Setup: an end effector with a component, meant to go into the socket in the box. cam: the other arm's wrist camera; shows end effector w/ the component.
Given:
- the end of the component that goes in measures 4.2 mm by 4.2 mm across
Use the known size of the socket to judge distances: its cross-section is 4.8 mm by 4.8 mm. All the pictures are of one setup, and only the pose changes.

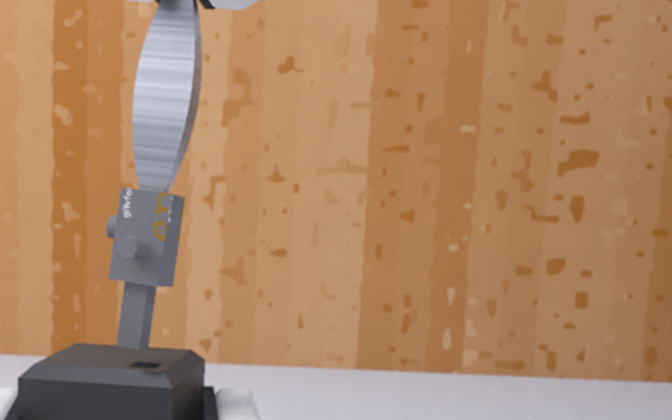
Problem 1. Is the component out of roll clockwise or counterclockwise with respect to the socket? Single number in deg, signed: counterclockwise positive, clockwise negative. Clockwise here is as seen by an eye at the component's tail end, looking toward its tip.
-7

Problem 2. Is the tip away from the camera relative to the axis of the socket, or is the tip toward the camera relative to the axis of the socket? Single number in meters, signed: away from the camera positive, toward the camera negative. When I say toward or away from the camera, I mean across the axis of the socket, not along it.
+0.0021

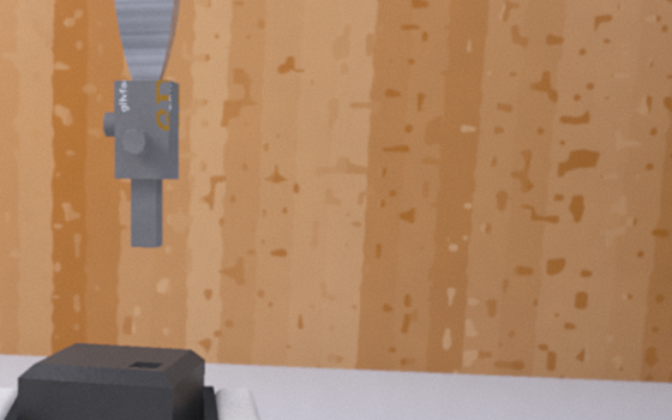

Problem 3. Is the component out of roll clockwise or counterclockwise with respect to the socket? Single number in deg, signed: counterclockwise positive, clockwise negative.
0

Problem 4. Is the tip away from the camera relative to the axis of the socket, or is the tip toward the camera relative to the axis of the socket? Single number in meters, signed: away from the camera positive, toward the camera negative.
+0.0002

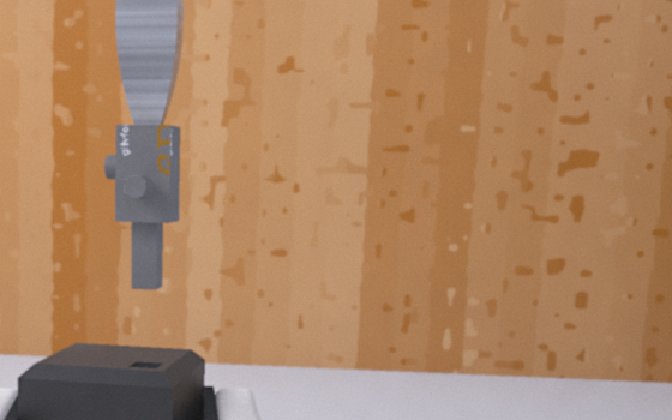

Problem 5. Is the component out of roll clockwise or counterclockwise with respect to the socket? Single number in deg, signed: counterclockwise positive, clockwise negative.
0

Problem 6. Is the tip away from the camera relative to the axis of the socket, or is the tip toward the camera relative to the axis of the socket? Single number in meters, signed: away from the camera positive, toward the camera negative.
0.0000

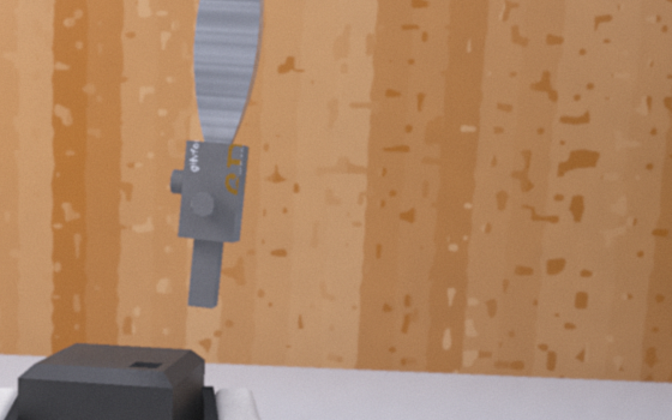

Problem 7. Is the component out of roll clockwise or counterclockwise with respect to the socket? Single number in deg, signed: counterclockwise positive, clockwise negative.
0

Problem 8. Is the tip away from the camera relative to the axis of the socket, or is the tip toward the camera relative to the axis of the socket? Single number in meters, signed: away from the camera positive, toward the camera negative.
-0.0019

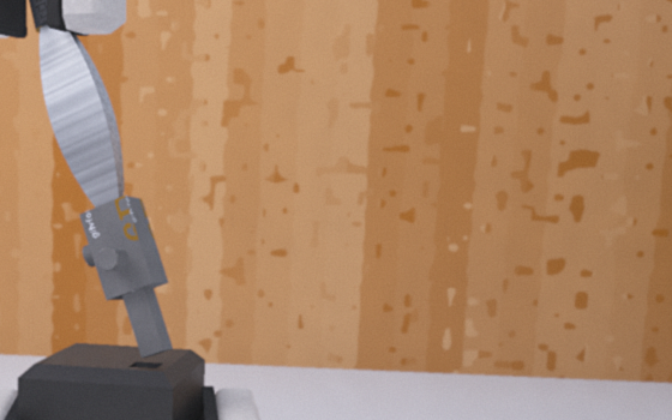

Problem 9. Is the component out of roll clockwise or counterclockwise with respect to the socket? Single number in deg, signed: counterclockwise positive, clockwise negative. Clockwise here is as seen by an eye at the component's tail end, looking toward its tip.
-8

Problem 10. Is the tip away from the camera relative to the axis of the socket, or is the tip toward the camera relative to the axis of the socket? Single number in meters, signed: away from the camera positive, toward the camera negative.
+0.0007

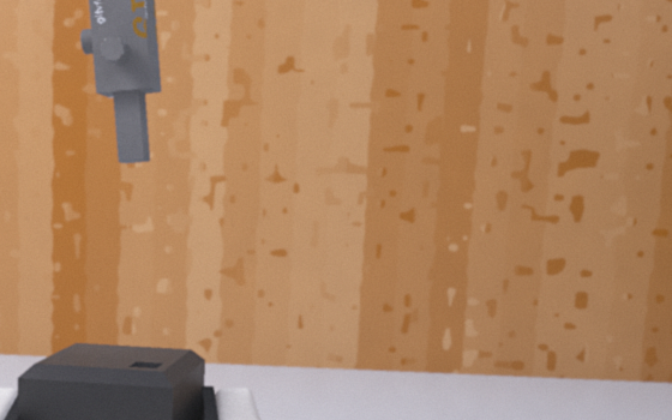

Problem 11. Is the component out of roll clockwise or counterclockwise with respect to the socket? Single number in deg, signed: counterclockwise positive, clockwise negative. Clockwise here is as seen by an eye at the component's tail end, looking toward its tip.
0

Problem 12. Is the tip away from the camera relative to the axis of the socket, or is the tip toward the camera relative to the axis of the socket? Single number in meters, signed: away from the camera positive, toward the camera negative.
-0.0001
